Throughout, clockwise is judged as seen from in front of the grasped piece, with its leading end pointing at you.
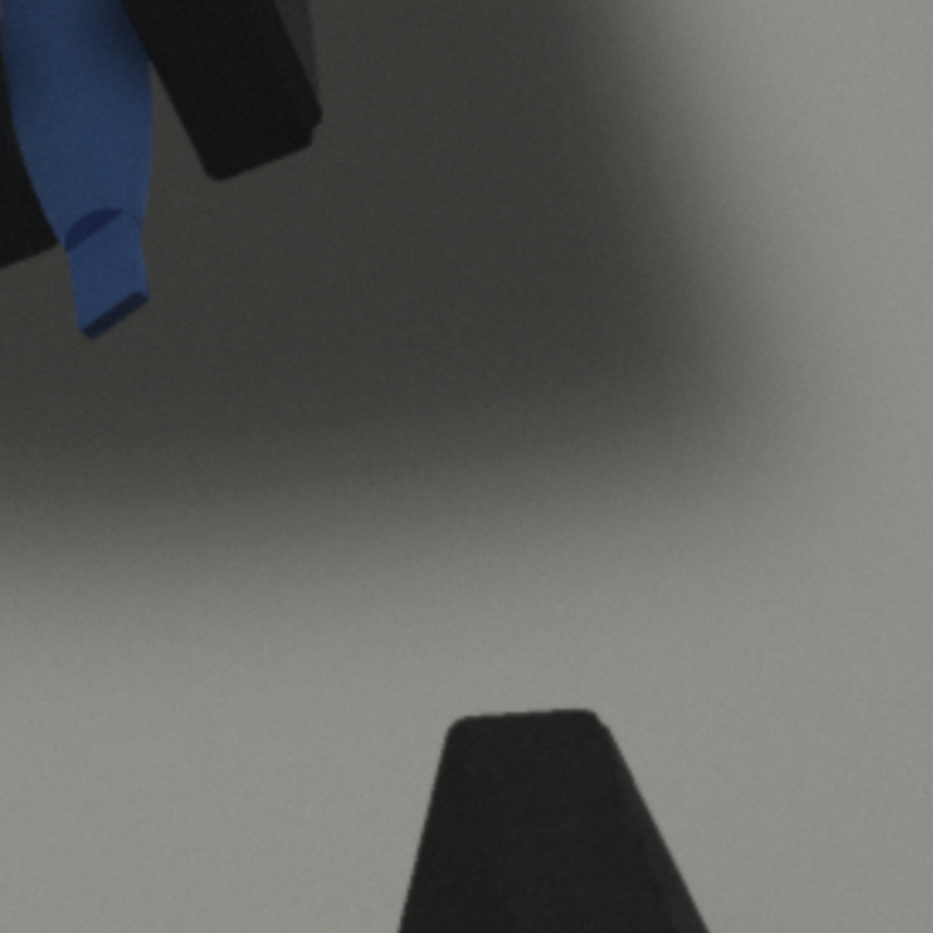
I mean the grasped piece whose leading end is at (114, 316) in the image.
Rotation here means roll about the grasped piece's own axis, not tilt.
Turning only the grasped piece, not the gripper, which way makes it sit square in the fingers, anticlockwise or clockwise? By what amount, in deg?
18.4 degrees clockwise
